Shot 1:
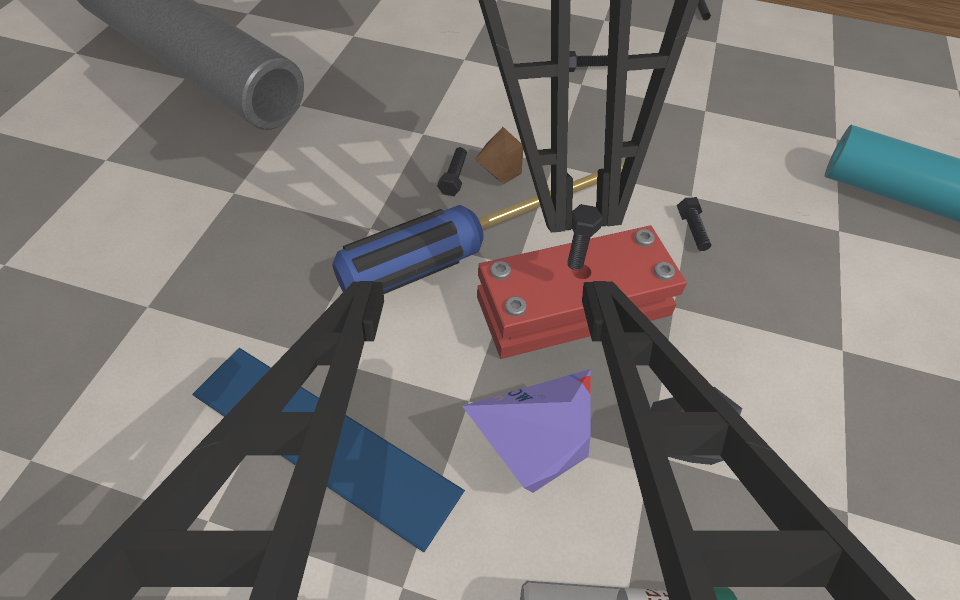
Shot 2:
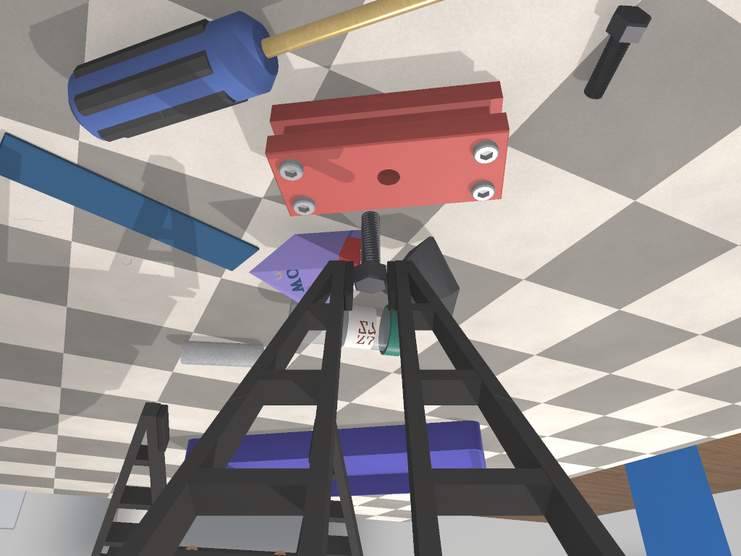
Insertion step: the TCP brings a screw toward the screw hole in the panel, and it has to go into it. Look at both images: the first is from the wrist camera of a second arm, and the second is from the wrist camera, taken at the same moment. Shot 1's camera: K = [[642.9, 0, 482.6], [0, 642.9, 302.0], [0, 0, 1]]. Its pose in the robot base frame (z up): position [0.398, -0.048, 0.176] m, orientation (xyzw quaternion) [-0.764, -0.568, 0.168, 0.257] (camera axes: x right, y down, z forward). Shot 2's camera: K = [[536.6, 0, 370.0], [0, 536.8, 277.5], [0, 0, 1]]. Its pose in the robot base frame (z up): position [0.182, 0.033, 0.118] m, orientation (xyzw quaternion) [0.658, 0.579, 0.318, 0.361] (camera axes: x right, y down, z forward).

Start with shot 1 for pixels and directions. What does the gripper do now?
Shift the screw 2.4 mm right and 6.0 mm farther from the camera. Then guide it straight in.
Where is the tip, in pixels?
[575, 264]
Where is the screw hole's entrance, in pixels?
[581, 271]
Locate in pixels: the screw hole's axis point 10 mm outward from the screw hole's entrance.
[586, 250]
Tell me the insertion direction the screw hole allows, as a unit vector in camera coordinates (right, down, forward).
[-0.03, 0.58, 0.81]
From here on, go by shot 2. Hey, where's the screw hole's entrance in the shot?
[388, 177]
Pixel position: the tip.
[370, 216]
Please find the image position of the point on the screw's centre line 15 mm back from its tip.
[370, 263]
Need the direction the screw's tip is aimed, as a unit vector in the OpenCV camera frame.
[0.00, -0.84, 0.54]
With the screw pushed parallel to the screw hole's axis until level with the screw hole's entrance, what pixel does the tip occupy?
[370, 188]
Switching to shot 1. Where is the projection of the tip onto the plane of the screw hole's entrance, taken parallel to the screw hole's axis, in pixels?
[570, 284]
